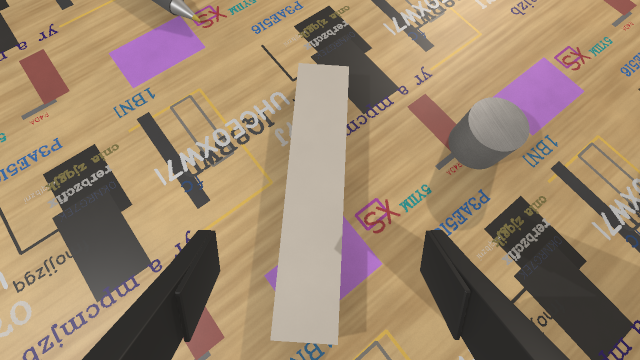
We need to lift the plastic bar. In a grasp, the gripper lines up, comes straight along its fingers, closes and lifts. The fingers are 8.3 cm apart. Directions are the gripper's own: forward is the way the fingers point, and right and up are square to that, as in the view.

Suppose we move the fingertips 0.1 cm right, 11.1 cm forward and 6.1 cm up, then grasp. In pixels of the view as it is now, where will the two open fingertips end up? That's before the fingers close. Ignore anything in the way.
(257, 76) and (382, 78)

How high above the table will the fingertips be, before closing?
5.7 cm

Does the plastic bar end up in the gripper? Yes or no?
No

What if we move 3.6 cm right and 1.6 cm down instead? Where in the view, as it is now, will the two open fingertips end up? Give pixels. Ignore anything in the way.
(307, 282) and (500, 282)

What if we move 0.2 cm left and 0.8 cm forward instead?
(218, 239) and (411, 239)
